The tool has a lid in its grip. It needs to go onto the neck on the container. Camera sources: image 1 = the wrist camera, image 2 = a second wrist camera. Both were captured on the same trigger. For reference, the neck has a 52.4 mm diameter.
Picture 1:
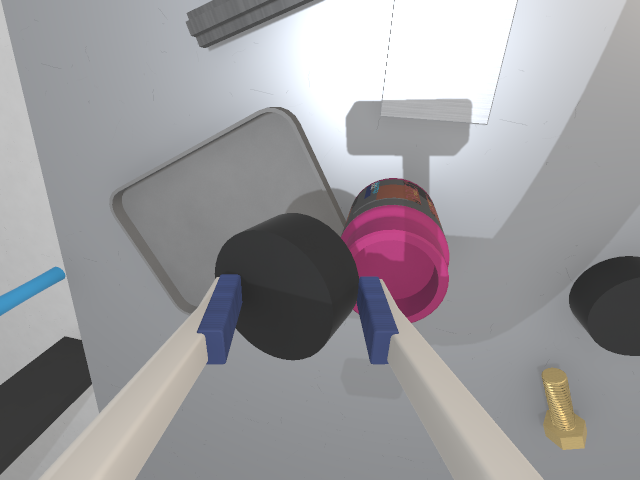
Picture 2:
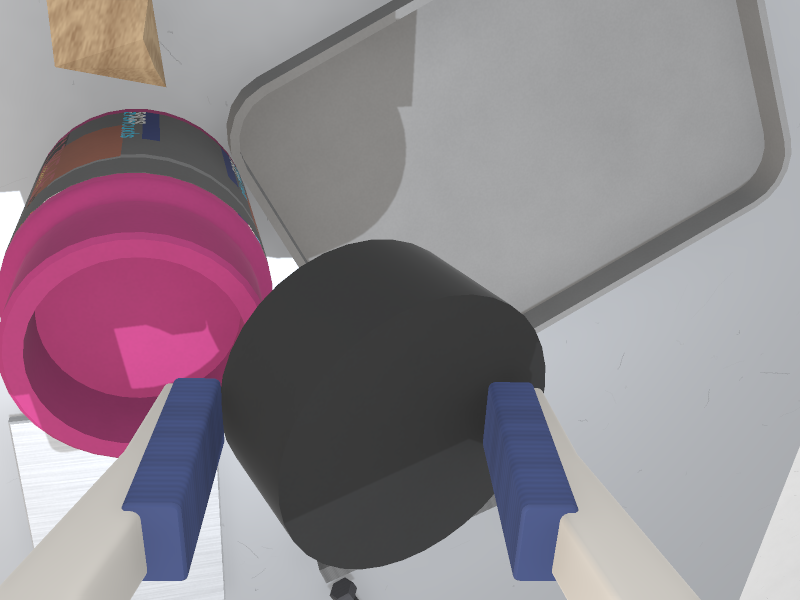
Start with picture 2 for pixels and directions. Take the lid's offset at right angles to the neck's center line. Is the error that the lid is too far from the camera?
Yes

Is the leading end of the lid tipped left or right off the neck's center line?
Left

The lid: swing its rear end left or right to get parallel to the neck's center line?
Left

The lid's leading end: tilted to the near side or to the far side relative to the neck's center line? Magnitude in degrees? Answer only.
Near side, 4 deg
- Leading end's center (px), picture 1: (301, 272)
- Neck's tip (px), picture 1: (391, 281)
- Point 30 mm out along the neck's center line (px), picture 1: (391, 319)
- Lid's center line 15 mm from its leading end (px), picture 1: (283, 286)
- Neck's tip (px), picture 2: (140, 355)
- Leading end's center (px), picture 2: (353, 370)
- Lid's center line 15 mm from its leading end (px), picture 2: (392, 407)
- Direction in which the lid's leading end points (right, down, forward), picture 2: [-0.54, -0.42, 0.73]
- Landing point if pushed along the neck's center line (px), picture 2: (344, 349)
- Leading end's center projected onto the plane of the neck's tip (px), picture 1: (305, 264)
